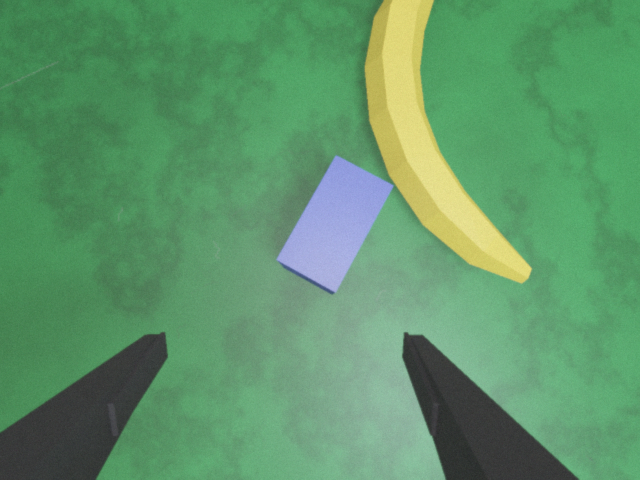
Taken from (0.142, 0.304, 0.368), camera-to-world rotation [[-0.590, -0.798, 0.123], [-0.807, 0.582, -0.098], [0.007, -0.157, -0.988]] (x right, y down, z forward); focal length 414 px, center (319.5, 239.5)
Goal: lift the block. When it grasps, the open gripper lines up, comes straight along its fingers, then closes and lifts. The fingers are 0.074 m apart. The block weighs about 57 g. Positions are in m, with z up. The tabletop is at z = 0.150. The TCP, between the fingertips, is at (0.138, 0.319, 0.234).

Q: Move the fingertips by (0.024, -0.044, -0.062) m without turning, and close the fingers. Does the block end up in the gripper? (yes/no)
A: yes

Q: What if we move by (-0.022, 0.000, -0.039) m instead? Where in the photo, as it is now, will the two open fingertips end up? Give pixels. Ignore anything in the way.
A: (231, 380) and (416, 380)

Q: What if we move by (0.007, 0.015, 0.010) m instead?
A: (96, 359) and (352, 359)
